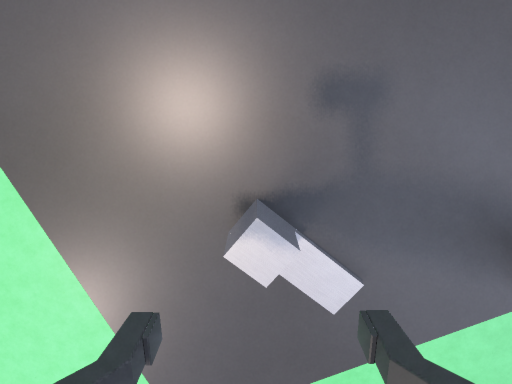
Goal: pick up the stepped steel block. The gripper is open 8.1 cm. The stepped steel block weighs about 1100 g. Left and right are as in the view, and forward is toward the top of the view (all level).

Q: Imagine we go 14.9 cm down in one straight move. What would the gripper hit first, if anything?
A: Nothing
